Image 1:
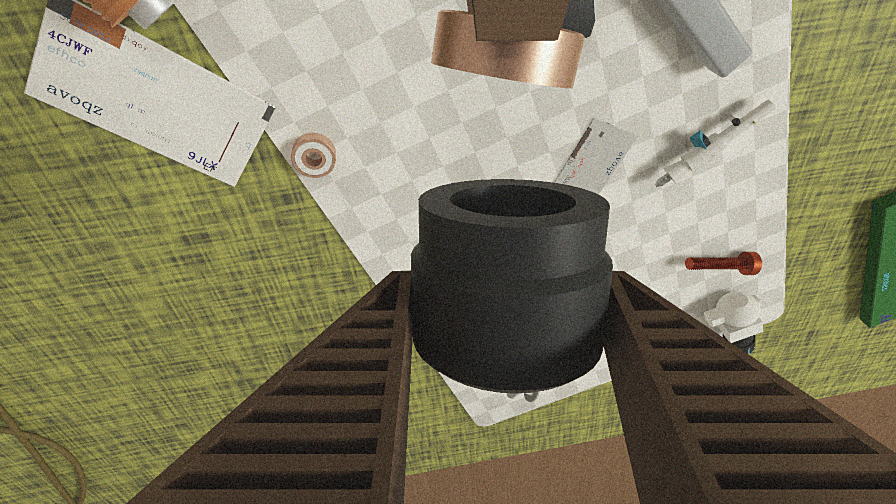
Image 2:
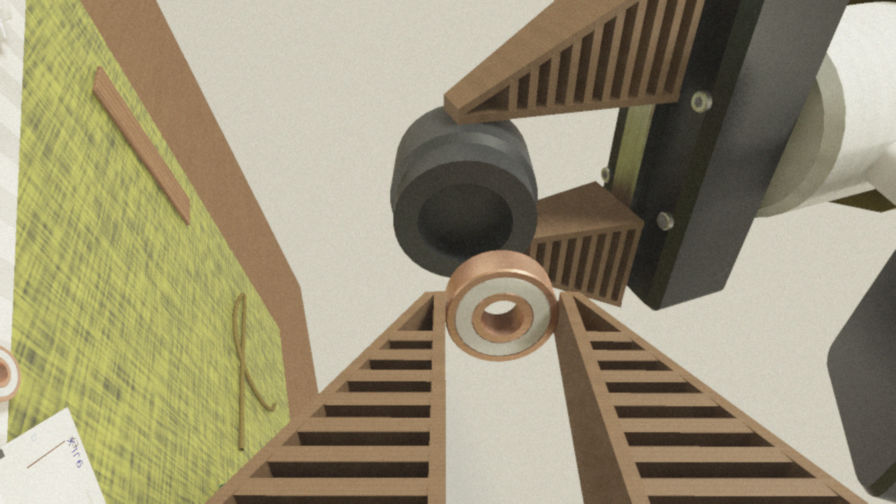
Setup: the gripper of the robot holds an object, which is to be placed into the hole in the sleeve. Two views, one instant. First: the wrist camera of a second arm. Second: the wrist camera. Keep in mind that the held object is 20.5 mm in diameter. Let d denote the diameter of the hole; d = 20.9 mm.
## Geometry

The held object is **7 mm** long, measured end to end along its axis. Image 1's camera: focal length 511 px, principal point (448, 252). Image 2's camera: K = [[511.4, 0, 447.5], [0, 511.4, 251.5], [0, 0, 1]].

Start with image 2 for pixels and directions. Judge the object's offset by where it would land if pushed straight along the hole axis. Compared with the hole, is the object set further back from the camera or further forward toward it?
Further back
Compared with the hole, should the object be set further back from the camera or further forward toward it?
Further forward
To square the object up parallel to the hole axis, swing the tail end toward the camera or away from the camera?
away
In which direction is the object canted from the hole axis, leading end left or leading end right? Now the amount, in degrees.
left, 3°
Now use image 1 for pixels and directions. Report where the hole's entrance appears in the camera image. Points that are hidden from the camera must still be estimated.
(512, 199)
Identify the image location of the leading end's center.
(501, 75)
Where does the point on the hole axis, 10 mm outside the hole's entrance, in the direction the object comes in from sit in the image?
(514, 138)
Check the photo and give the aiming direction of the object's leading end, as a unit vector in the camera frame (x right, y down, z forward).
[-0.16, 0.91, 0.37]
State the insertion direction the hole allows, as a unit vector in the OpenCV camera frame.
[0.00, 0.94, 0.35]
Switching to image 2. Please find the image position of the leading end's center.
(498, 297)
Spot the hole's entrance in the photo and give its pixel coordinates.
(465, 224)
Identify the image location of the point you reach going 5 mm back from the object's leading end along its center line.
(501, 312)
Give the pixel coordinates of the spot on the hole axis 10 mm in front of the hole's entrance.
(466, 253)
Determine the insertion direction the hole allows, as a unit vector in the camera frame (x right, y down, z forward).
[0.00, -0.62, 0.78]
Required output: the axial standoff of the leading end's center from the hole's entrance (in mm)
20 mm
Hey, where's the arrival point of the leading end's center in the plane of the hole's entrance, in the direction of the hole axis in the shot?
(490, 236)
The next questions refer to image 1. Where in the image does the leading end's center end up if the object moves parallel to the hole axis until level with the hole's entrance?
(496, 208)
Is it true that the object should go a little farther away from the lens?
Yes
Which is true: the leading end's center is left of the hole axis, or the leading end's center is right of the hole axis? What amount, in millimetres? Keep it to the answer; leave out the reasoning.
left, 2 mm
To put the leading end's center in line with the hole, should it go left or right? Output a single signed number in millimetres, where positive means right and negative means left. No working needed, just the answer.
2
